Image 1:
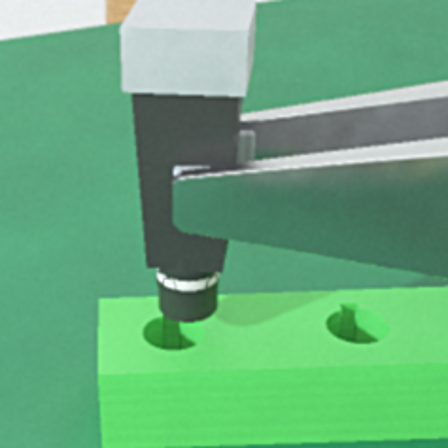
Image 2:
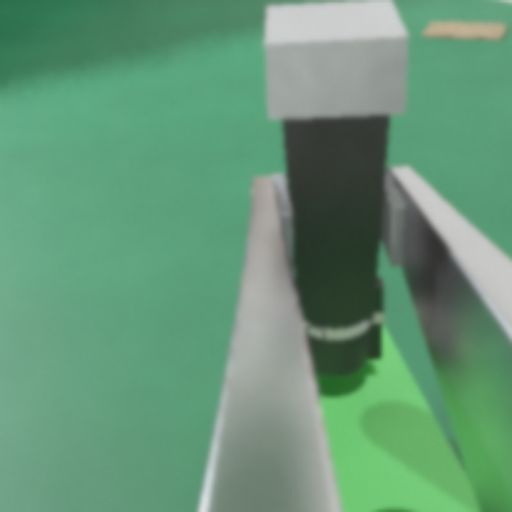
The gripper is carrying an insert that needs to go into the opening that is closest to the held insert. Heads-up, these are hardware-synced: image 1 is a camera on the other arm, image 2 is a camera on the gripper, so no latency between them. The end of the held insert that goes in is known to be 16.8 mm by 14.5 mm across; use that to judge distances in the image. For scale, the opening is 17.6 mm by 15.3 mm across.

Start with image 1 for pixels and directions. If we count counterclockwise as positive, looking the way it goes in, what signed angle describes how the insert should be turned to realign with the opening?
12°

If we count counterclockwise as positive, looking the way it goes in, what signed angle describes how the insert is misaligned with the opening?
-12°

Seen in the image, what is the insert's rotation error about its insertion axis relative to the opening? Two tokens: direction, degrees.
clockwise 12

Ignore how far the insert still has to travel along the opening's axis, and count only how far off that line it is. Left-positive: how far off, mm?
-3.5 mm
